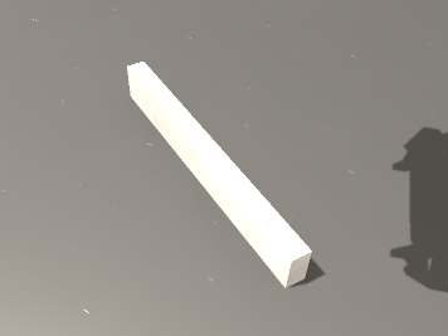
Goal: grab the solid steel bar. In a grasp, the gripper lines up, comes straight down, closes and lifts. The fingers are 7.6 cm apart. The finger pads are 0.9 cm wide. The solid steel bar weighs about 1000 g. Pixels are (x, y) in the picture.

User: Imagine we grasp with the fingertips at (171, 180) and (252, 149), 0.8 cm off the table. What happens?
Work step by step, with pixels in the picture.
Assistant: Way in: clear.
The fingers overlap it by 2.3 cm from their tips.
Width at the pads: 1.6 cm
Once gripped, the pads press on it head-on.
Weight: about 1000 g
Center of mass: (205, 160), 0.1 cm horizontally from the middle of where it's gripped
The pads can hold that.
Answer: It's held firmly, and lifts cleanly.
